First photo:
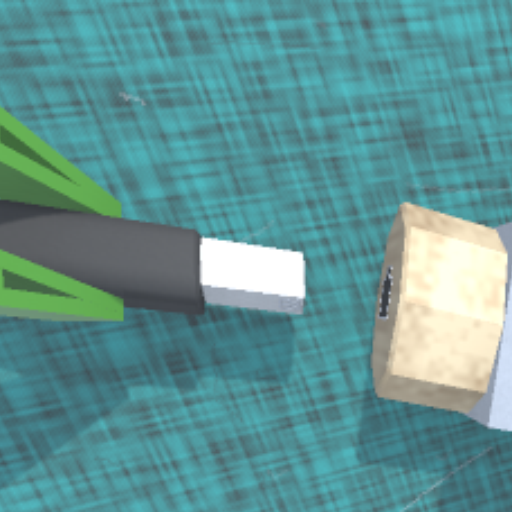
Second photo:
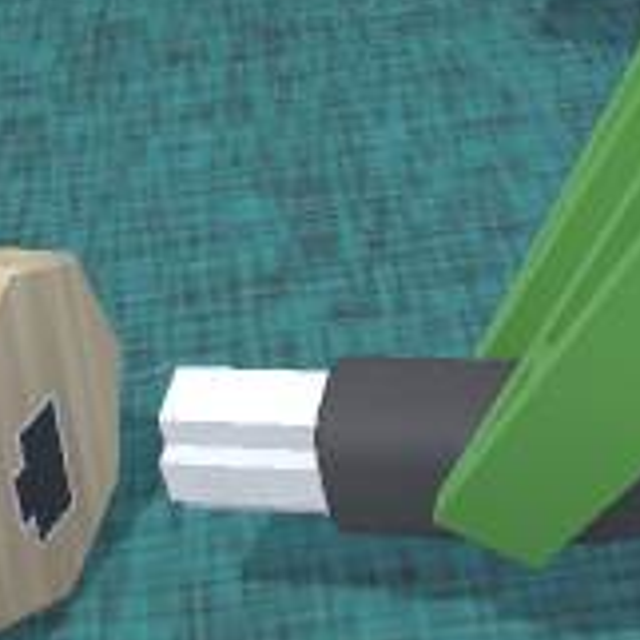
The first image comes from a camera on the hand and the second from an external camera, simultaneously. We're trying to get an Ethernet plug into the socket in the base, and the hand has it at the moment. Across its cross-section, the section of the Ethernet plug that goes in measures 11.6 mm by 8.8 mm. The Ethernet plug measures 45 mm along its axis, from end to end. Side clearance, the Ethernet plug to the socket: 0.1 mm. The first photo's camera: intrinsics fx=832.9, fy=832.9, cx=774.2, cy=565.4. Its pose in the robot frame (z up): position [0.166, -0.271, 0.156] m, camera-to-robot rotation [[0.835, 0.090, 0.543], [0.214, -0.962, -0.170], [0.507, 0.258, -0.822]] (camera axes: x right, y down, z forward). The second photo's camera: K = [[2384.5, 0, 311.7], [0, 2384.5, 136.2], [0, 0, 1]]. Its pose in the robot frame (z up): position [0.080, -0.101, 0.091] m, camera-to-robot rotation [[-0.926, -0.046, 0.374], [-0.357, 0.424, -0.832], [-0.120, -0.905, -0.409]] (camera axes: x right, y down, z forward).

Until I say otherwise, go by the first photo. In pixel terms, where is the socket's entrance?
(385, 298)
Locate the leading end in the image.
(303, 288)
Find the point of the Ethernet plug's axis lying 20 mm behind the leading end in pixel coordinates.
(166, 269)
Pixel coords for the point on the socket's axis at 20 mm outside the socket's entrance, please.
(263, 268)
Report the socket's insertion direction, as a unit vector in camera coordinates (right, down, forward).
[0.83, 0.09, 0.54]
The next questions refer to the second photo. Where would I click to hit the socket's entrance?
(46, 470)
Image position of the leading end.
(179, 437)
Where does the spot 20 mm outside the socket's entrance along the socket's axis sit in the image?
(240, 492)
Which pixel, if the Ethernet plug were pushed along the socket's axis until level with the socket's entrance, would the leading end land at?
(47, 423)
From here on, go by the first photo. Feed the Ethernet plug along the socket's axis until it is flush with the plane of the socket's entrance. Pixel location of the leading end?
(386, 307)
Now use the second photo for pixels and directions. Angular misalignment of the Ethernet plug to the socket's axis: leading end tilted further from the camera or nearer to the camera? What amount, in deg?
5° nearer
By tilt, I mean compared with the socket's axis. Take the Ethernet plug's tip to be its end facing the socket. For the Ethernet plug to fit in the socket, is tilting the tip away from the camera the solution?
Yes
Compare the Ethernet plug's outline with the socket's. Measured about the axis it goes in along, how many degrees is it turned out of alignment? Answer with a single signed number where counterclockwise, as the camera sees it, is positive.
+15 degrees
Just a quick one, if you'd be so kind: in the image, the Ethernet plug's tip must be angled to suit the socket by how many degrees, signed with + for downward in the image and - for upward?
-3°
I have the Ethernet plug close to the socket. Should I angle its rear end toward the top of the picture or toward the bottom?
Bottom
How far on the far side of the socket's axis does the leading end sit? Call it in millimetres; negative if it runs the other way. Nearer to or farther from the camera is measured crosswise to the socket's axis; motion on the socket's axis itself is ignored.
-0.9
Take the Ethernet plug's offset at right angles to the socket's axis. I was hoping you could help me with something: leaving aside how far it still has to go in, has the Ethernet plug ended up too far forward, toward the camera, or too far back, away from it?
forward
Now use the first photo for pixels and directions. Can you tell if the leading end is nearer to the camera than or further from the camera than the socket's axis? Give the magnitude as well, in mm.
4.1 mm nearer
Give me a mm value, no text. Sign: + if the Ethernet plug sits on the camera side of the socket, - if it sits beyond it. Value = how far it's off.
4.1
